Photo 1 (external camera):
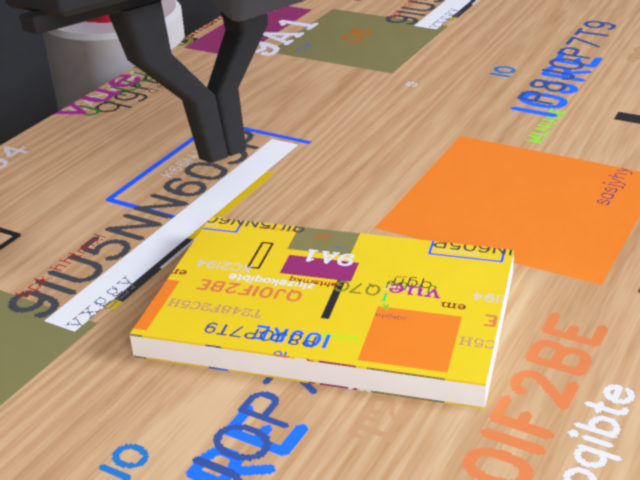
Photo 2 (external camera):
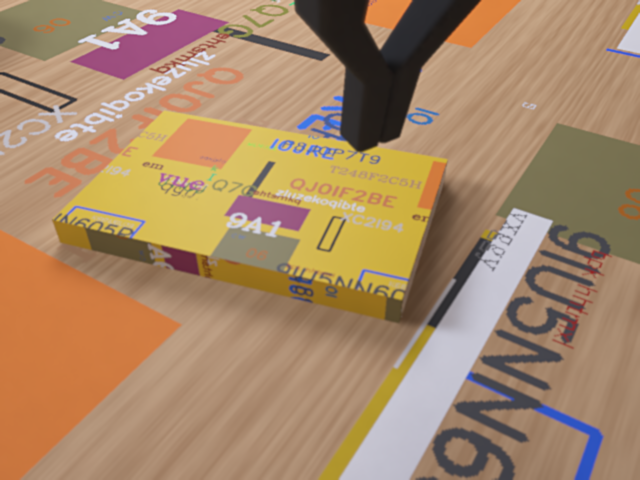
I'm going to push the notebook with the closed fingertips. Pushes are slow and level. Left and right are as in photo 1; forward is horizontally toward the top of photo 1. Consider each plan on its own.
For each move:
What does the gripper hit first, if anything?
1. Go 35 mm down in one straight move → Nothing
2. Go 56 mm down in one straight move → The notebook
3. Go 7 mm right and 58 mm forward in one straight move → Nothing
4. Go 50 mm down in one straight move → The notebook
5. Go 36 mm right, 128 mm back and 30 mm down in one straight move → Nothing
